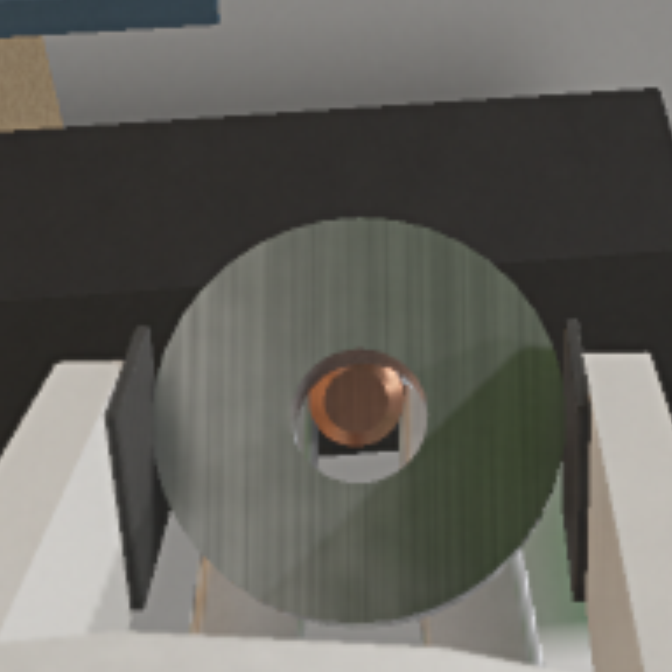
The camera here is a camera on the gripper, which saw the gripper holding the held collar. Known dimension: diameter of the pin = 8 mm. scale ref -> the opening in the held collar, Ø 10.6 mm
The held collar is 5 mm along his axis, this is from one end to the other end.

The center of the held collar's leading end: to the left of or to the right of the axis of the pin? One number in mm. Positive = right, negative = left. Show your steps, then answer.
Leading end at (363, 428), pin at (356, 401)
Gap along the axis ≈ 5.8 mm
Pushed straight on, it lands at (363, 419)
Its miss has a component of 6.7 px right
Scale that way ≈ 11.98 px/mm
Offset = 6.7 / 11.98 = 0.6 mm
=> 0.6
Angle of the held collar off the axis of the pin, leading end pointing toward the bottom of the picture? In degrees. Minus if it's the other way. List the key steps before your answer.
Leading end at (363, 428)
10 mm back along its center line: (354, 401)
If it were straight, that would be at (363, 445)
The difference has a component of 42.7 px toward the top of the picture
At about 13.33 px/mm, that's 42.7 / 13.33 = 3.2 mm
Its rear end leans asin(3.2 / 10) = 19° that way, so its leading end points toward the bottom of the picture
=> 19
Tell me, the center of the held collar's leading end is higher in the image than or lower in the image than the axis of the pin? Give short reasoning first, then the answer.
Leading end at (363, 428), pin at (356, 401)
Gap along the axis ≈ 5.8 mm
Pushed straight on, it lands at (363, 419)
Its miss has a component of 18.6 px toward the bottom of the picture
Scale that way ≈ 11.87 px/mm
Offset = 18.6 / 11.87 = 1.6 mm
=> Lower
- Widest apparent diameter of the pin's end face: 64 px
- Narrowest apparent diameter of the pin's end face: 63 px
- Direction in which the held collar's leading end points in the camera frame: [-0.01, 0.21, 0.98]
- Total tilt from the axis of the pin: 19°
